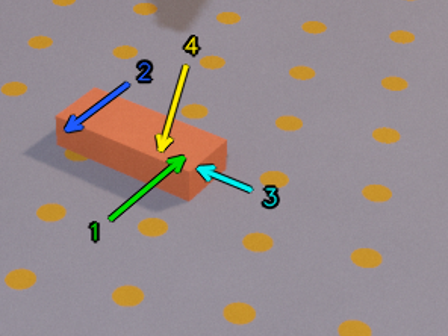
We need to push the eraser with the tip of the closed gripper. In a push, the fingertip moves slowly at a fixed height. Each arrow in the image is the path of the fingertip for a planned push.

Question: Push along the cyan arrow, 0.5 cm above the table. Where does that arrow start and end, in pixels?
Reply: From (250, 189) to (199, 168)

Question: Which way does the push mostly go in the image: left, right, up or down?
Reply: left

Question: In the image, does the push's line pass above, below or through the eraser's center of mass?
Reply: Through it

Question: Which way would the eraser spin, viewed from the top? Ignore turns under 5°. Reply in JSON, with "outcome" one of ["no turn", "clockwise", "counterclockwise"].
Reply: {"outcome": "no turn"}
